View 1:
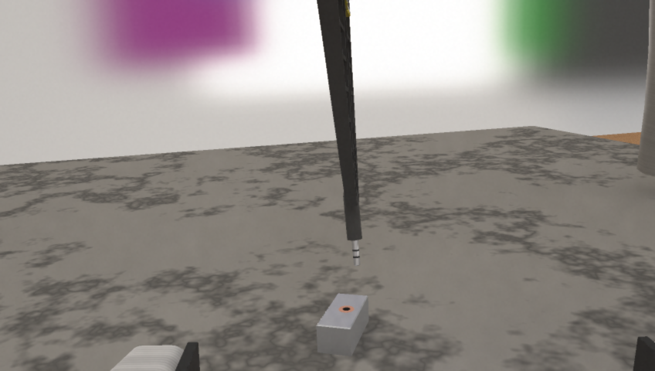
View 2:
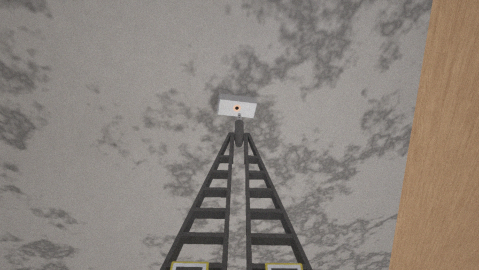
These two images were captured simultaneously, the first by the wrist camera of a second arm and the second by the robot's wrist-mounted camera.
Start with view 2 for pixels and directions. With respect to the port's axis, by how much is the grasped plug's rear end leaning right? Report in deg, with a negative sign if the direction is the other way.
-8
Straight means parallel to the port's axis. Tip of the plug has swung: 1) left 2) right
2
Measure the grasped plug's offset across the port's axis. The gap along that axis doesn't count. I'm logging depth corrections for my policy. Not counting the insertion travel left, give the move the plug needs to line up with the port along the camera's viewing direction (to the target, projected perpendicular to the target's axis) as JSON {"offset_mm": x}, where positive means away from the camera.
{"offset_mm": 6.4}
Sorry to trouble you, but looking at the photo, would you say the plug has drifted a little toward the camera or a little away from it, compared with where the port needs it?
toward
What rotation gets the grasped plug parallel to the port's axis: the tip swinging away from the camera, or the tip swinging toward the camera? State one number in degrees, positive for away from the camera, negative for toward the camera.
+2
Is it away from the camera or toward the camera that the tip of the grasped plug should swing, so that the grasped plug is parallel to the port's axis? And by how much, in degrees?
2° away
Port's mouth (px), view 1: (346, 309)
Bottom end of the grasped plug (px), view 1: (357, 265)
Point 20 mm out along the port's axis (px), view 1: (345, 273)
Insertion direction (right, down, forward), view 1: [0.04, 0.97, 0.22]
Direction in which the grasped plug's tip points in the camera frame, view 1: [0.10, 0.99, 0.09]
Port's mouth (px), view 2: (236, 108)
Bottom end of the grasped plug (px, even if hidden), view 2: (239, 114)
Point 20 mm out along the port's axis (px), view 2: (239, 117)
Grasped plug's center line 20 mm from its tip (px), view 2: (239, 127)
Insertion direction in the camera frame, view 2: [-0.12, -0.57, 0.81]
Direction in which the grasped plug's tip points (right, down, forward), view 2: [0.01, -0.63, 0.78]
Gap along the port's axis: 24.6 mm
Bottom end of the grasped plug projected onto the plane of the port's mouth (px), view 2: (236, 102)
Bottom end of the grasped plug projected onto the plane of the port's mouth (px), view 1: (358, 308)
